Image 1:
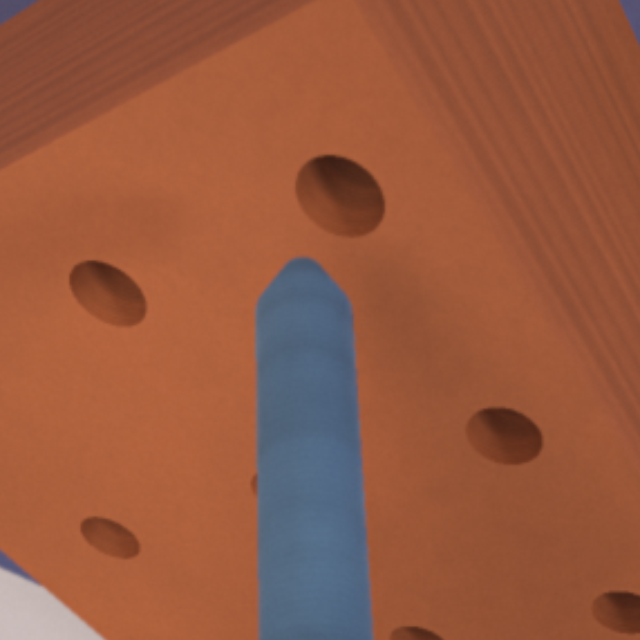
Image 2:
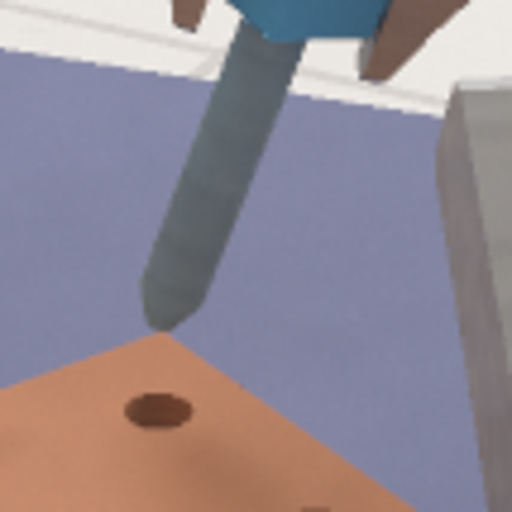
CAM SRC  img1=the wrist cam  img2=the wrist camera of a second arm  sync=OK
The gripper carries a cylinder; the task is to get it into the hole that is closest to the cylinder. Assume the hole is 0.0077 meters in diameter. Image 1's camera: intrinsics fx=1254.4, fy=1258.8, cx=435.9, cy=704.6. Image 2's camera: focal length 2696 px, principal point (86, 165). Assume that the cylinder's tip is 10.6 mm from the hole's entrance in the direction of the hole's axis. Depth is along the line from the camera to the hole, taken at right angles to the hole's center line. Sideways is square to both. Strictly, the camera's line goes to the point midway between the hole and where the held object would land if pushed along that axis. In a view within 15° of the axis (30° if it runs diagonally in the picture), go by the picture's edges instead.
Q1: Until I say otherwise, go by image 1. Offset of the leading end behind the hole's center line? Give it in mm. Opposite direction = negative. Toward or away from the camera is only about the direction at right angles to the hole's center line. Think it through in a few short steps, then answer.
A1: Image 1: leading end at (302, 273), hole at (340, 197)
Image 2: leading end at (159, 324), hole at (158, 411)
Let g be the gap along the axis, d the offset away from image 1's camera, and s the offset to the right in image 1
s ≈ -0.2 mm
In image 1 it looks 6.2 mm out along the axis: 0.65 g + 0.76 d = 6.2
In image 2 it looks 9.5 mm out along the axis: 0.85 g - 0.5 d - 0.19 s = 9.5
Solving: g = 10.6 mm, d = -0.9 mm
Final answer: -0.9

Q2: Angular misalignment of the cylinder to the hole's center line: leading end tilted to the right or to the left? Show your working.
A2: Leading end at (302, 273)
30 mm back along its center line: (314, 595)
If it were straight, that would be at (164, 574)
The difference has a component of 143.8 px to the right
At about 15.55 px/mm, that's 143.8 / 15.55 = 9.2 mm
Its rear end leans asin(9.2 / 30) = 18° that way, so its leading end points to the left
Final answer: left

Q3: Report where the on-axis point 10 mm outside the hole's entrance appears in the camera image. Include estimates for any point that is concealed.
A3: (303, 277)

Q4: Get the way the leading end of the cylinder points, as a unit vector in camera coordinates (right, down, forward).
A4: [-0.08, -0.87, 0.49]

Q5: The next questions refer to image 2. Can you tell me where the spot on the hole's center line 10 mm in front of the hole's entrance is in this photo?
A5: (157, 333)

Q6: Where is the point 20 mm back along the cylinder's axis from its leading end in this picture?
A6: (218, 172)

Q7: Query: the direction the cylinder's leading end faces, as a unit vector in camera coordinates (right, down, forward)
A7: [-0.30, 0.84, 0.46]

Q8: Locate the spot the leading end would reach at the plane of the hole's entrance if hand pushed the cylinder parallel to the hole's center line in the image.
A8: (160, 406)

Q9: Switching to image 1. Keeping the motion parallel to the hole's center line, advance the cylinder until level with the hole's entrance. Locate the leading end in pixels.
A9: (341, 187)

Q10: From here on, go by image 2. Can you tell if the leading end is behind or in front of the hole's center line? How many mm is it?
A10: behind, 1.0 mm

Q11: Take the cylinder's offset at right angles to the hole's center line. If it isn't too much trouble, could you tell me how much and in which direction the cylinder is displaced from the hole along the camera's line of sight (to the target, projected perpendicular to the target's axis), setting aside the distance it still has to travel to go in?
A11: 1.0 mm away from the camera
